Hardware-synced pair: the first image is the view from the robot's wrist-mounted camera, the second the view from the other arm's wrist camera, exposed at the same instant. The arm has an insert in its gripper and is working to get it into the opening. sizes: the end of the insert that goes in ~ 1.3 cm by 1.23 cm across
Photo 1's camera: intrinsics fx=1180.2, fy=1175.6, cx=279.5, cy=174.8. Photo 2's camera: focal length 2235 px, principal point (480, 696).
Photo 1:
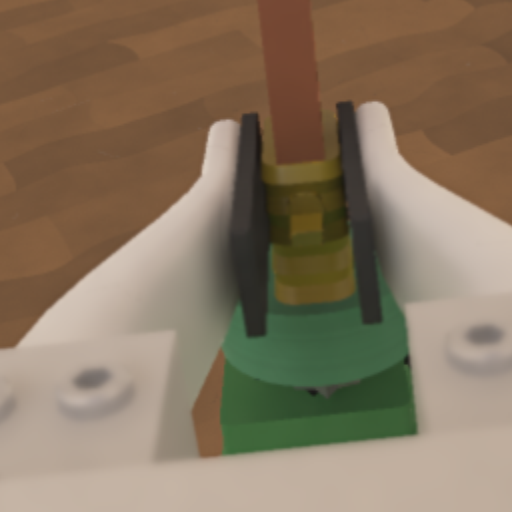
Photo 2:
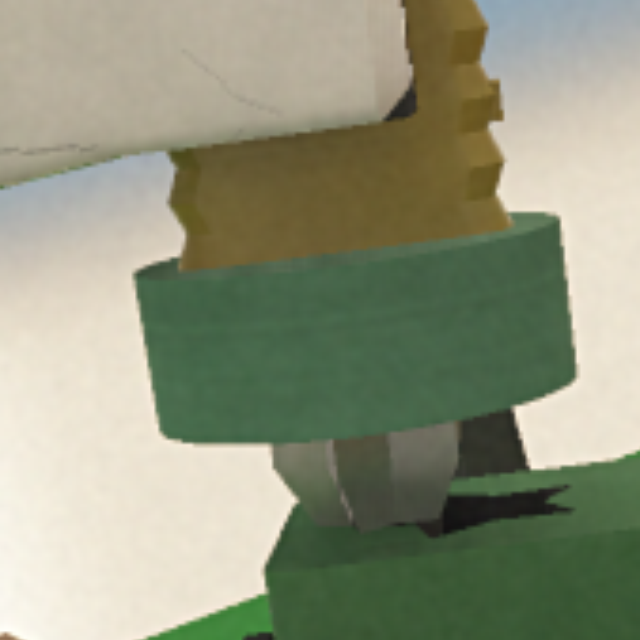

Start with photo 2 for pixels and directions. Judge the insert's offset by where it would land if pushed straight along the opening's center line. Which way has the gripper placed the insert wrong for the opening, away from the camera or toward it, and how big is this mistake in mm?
Toward the camera, 1.5 mm.

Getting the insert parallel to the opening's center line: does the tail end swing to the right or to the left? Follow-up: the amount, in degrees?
0 degrees

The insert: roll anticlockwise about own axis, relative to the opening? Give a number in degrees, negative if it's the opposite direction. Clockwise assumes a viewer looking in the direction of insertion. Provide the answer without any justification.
0

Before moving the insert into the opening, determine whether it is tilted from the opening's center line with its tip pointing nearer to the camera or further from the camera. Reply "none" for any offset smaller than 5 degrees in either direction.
none

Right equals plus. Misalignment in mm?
-5.9 mm
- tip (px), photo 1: (326, 380)
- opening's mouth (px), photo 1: (312, 363)
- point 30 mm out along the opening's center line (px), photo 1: (285, 169)
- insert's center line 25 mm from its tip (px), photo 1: (308, 214)
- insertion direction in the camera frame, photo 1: [0.13, 0.92, 0.38]
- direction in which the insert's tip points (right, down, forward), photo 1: [0.11, 0.92, 0.37]
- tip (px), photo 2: (385, 517)
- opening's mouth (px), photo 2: (474, 510)
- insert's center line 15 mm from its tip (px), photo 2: (353, 289)
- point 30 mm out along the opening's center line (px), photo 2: (412, 45)
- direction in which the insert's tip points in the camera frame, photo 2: [0.12, 0.95, 0.29]
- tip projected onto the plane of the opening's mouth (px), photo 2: (386, 526)
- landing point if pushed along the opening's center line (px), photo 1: (327, 384)

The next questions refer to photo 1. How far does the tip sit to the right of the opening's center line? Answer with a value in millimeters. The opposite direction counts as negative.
+1.6

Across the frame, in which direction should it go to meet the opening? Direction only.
left

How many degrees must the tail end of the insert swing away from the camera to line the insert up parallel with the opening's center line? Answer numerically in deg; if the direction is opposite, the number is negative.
0
